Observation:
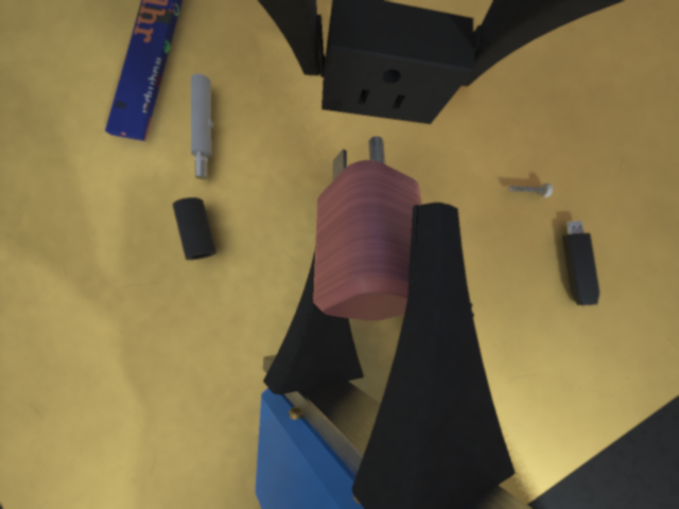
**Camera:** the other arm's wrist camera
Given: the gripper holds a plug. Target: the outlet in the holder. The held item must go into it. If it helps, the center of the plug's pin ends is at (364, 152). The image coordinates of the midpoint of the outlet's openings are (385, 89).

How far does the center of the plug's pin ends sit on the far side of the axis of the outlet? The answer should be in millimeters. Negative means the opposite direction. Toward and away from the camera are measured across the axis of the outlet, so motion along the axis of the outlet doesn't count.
+1

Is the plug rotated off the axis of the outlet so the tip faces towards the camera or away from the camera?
away

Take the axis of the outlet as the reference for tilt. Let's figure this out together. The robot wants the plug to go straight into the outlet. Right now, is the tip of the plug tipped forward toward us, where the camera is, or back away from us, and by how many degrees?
Back away from us, 17.2 degrees.

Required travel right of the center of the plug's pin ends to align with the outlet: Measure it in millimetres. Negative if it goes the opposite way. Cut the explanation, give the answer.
+6

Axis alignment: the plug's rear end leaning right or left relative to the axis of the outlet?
right

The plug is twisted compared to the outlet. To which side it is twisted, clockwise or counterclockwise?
Clockwise

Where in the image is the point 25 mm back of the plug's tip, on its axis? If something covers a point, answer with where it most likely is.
(367, 217)

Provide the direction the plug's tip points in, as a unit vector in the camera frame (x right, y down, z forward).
[0.00, -0.90, 0.44]

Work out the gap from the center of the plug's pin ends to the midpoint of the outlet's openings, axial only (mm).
22

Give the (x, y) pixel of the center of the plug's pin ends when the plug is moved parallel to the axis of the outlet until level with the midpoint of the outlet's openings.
(366, 91)
